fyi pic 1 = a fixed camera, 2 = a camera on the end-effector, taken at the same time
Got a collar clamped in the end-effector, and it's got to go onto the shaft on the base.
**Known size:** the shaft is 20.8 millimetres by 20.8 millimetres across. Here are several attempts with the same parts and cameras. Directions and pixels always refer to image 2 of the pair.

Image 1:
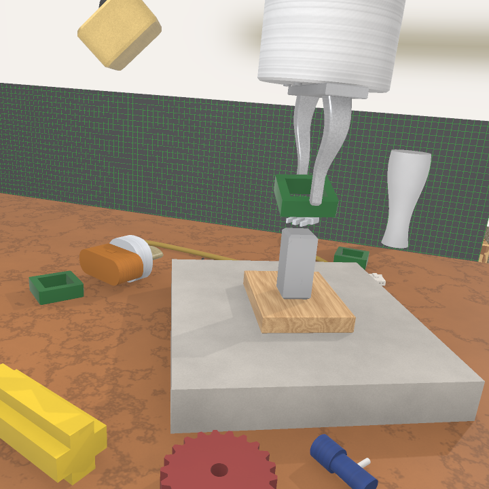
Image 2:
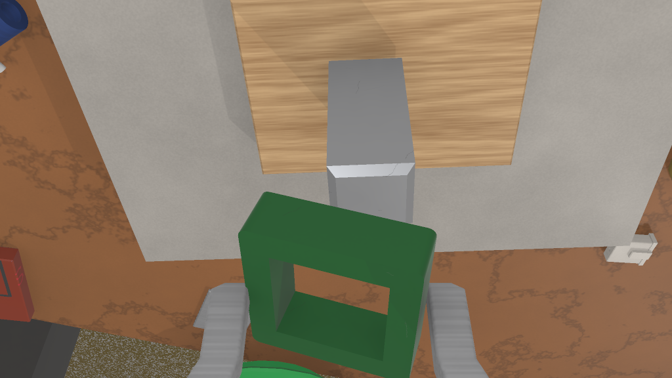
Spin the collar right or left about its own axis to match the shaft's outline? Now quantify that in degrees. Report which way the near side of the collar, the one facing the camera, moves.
3° left

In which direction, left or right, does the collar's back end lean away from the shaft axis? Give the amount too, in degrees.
18° left
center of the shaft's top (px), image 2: (371, 201)
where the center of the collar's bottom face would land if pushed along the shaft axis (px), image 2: (345, 197)
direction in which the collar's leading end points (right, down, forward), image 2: [0.31, -0.64, 0.70]

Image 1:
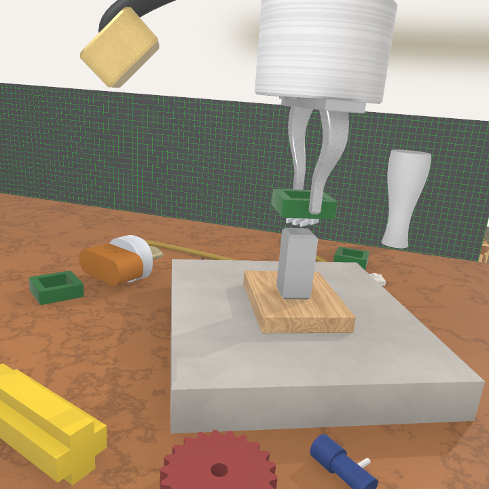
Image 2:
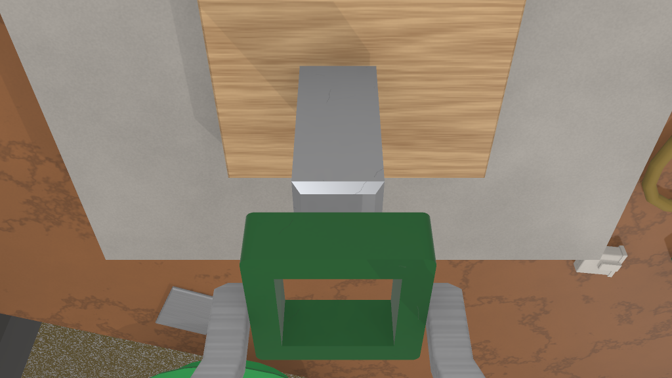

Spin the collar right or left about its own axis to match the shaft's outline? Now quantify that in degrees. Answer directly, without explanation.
0°

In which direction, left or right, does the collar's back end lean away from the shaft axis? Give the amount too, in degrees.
0°
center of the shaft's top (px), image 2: (337, 219)
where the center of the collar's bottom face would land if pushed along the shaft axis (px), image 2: (337, 219)
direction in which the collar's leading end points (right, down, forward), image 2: [0.00, -0.72, 0.69]

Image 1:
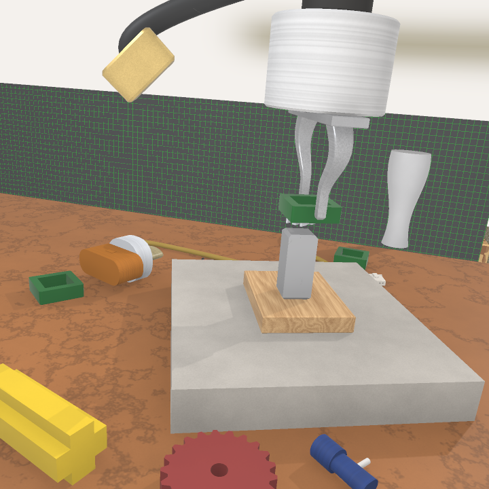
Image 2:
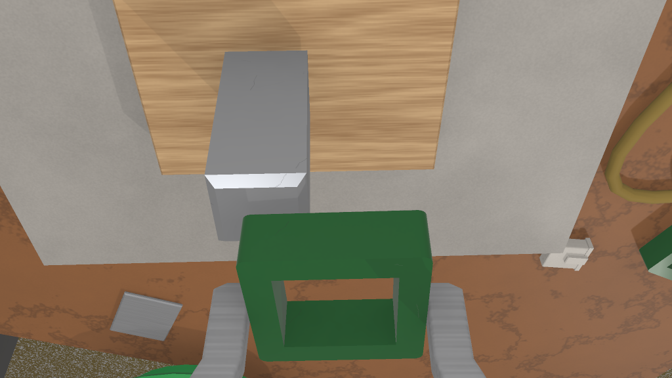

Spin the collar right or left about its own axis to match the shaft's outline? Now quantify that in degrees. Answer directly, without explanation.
2° right

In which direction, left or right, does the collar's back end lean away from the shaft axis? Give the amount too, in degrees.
2° left
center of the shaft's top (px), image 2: (259, 215)
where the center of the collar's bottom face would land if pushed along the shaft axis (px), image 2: (336, 242)
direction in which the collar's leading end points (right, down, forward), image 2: [0.00, -0.72, 0.69]

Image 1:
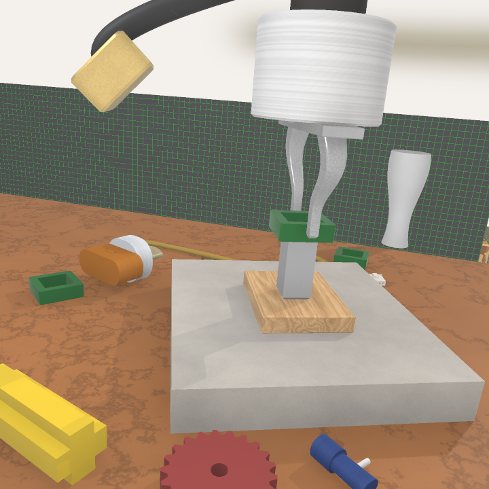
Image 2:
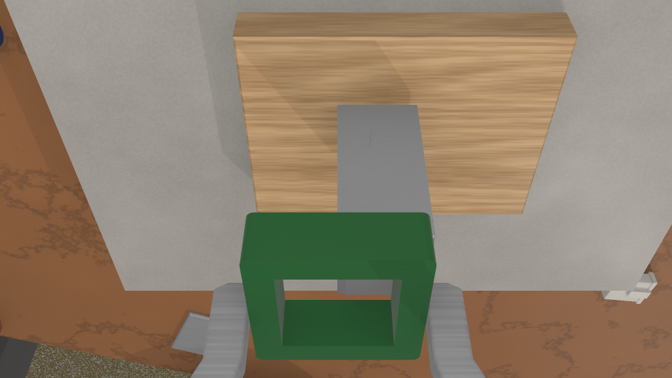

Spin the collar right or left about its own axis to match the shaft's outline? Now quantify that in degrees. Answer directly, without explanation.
0°

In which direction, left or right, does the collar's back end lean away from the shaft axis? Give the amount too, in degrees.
0°
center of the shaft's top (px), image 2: (384, 272)
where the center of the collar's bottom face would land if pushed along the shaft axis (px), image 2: (337, 264)
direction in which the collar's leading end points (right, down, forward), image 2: [0.00, -0.72, 0.69]
